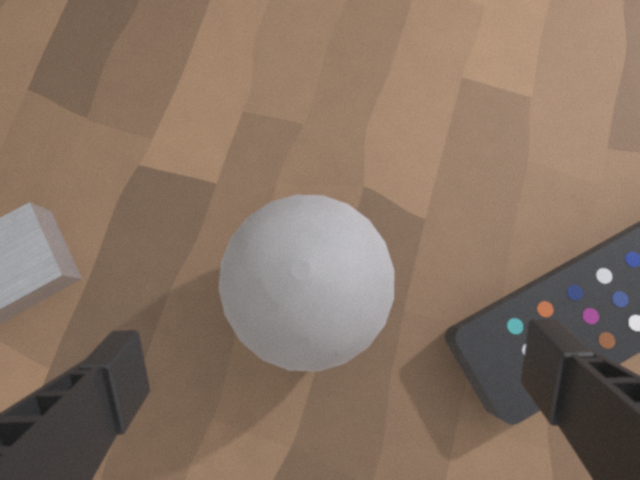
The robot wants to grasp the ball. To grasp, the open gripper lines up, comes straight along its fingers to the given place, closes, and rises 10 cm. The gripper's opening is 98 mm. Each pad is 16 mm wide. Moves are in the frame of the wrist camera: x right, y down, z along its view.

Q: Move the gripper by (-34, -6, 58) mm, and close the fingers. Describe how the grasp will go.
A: A finger hits the ball on the way in.

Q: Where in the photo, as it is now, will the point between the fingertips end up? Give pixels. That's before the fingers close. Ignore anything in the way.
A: (241, 301)
